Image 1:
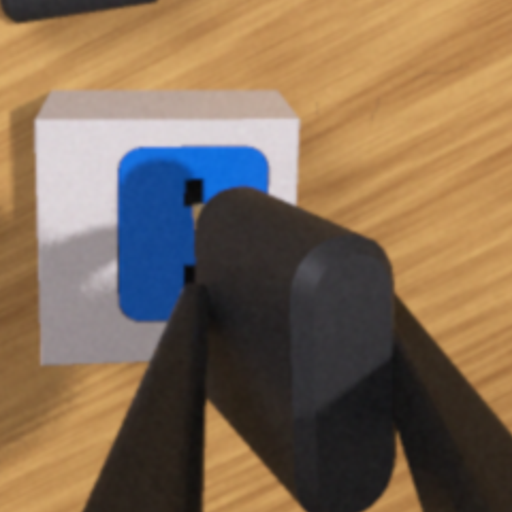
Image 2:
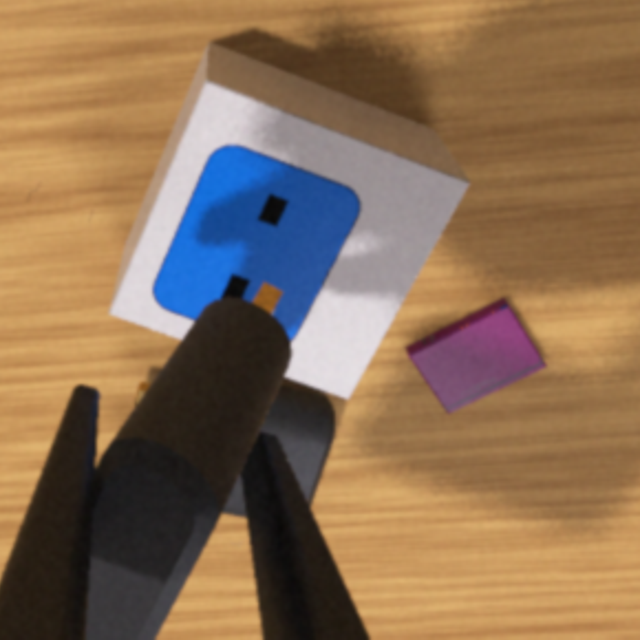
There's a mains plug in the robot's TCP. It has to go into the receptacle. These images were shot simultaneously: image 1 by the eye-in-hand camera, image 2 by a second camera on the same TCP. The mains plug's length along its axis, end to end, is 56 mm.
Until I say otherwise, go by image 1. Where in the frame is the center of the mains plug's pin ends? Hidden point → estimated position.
[203, 270]
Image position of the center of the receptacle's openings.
[193, 235]
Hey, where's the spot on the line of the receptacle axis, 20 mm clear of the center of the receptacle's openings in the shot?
[198, 272]
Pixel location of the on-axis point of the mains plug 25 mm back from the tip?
[257, 311]
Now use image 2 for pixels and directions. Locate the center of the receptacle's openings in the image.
[253, 250]
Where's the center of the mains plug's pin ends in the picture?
[248, 339]
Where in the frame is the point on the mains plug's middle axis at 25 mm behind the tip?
[202, 420]
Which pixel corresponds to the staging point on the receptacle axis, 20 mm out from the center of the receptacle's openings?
[257, 298]
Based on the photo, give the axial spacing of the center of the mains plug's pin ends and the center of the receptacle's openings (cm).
2.83 cm
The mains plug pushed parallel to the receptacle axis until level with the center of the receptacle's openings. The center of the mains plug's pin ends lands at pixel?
[244, 265]
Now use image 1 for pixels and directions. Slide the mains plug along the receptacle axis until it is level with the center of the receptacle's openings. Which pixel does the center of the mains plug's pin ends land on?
[195, 218]
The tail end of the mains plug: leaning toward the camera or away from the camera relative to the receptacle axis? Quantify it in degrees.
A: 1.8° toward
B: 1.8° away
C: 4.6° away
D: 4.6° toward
D
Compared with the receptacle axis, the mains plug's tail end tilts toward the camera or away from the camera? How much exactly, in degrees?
Toward, 4.6°
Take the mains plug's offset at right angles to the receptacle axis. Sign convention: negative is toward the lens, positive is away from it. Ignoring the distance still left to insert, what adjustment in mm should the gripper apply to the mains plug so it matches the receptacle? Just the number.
4.3
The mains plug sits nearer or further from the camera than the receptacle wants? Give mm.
Nearer, 4.3 mm.
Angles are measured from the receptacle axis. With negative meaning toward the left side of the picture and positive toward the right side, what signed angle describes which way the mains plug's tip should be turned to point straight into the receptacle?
+19.3°
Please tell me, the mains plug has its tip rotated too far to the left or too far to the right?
Too far to the left.
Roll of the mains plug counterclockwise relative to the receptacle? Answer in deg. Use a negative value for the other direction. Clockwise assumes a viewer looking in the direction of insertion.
1.2
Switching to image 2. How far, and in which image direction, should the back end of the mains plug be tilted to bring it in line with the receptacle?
19.8° to the right
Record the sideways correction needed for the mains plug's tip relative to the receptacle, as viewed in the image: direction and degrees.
Left, 19.8°
